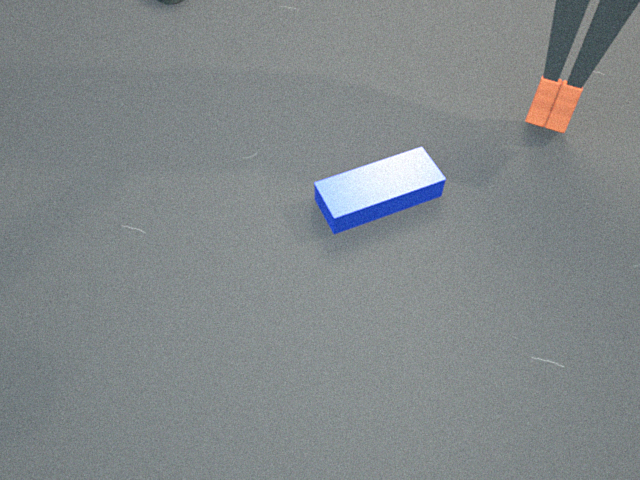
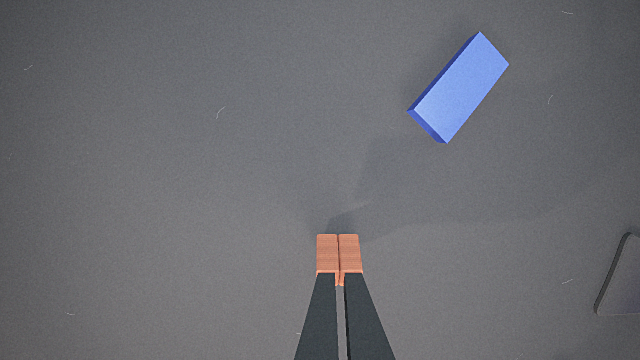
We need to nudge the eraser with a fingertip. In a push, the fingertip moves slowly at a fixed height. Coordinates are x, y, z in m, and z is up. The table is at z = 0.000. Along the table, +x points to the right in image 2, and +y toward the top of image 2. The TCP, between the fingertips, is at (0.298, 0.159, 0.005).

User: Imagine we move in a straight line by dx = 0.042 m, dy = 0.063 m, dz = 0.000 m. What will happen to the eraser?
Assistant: It slides along with almost no turn.
